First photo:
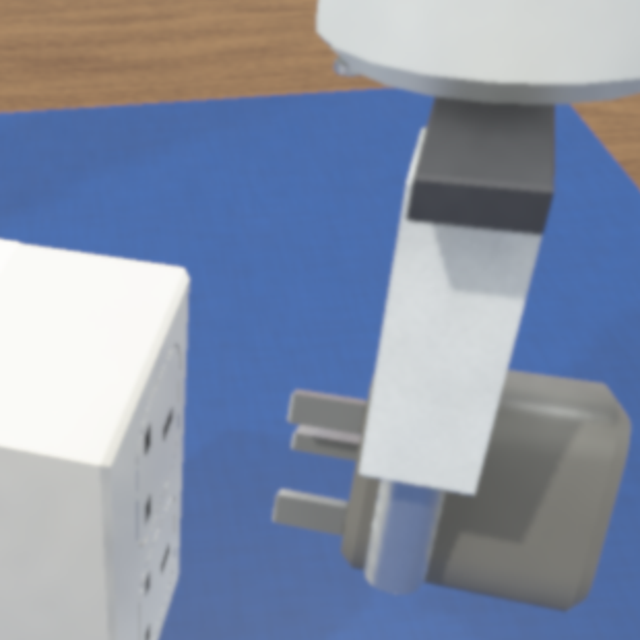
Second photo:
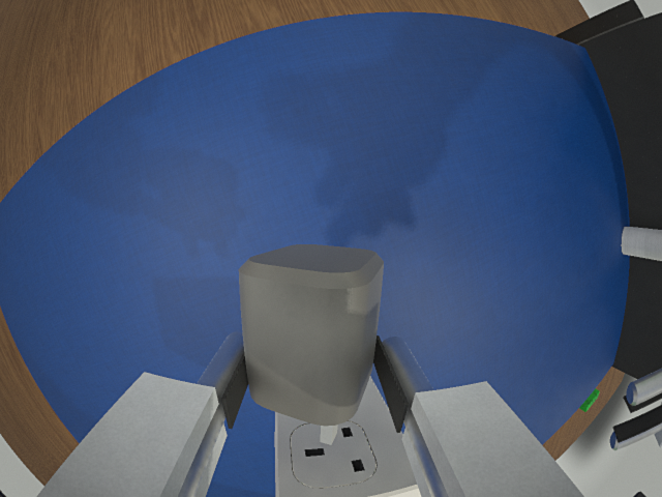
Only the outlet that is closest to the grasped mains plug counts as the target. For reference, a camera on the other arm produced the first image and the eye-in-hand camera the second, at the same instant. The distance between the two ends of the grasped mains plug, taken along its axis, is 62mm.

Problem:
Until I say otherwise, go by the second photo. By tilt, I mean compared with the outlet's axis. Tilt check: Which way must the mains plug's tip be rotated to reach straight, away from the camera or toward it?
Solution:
The tip must be rotated 2.2° toward the camera.

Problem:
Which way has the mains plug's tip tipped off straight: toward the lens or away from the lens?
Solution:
Away from the lens, by 2.2°.

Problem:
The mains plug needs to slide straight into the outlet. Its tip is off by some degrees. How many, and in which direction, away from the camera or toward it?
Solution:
2.2 degrees, away from the camera.

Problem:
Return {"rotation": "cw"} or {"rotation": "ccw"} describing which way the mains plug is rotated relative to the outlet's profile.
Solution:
{"rotation": "cw"}

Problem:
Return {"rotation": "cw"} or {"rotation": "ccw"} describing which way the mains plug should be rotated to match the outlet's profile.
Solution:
{"rotation": "ccw"}

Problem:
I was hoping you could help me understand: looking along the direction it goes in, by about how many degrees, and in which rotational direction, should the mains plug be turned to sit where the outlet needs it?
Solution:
28.3° counterclockwise

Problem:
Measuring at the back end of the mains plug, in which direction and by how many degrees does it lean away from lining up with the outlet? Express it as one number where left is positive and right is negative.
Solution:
-1.9°

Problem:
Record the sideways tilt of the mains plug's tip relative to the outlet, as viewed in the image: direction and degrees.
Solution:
Left, 1.9°

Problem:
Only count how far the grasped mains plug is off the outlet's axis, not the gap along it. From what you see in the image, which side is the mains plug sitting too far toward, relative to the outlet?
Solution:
The left

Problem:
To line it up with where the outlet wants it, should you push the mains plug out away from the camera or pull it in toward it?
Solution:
Push out

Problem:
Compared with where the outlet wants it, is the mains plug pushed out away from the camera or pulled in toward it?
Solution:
Pulled in

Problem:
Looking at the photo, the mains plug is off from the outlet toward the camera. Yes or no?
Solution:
Yes
